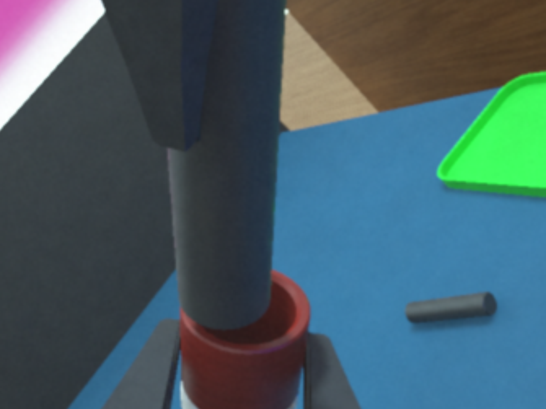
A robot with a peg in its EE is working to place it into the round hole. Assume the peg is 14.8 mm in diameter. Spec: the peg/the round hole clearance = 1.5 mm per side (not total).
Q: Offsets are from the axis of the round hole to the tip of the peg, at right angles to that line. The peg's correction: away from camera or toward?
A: Away from the camera.

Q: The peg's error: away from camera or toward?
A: Toward the camera.

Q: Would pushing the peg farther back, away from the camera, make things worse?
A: No

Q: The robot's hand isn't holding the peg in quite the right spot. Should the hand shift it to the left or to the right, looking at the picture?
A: It should shift it to the right.

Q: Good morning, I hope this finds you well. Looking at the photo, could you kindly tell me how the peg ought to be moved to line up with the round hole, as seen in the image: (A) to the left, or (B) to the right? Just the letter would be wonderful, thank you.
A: B

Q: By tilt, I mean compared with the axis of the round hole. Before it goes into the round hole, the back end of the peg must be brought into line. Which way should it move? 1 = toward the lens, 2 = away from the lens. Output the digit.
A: 2

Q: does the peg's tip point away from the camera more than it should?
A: yes

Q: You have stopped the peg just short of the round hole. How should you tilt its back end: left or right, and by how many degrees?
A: Right, 2°
